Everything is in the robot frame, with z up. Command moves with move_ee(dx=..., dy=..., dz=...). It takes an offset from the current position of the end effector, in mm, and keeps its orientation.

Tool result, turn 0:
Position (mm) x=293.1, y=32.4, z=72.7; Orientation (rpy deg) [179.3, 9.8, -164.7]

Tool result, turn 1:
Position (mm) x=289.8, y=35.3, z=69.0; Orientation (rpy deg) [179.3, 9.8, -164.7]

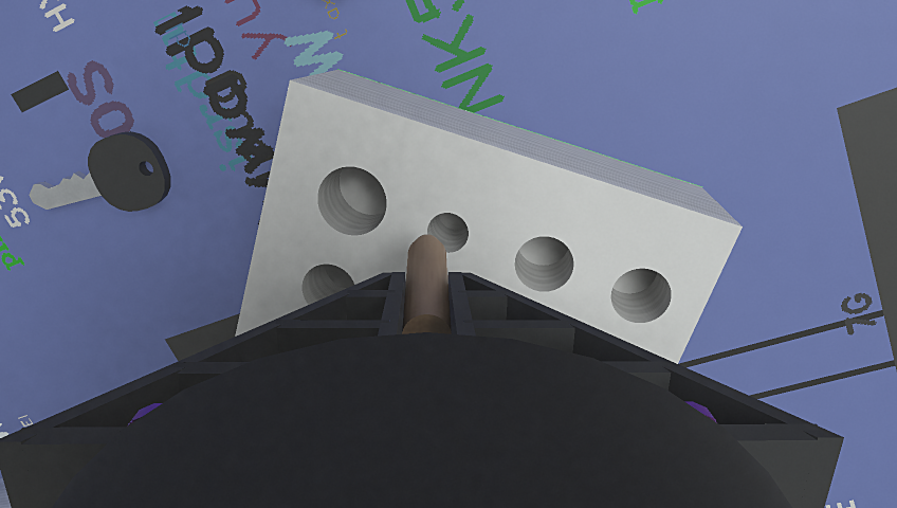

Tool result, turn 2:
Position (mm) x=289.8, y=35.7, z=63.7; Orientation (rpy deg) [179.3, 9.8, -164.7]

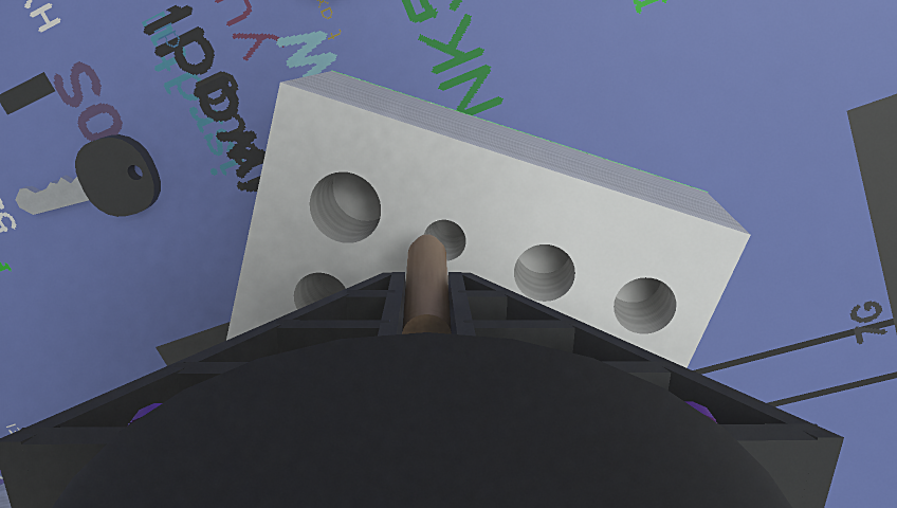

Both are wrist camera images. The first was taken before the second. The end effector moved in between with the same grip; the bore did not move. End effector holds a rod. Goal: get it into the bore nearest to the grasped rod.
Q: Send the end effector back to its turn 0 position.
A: move_ee(dx=3.3, dy=-3.3, dz=9.0)
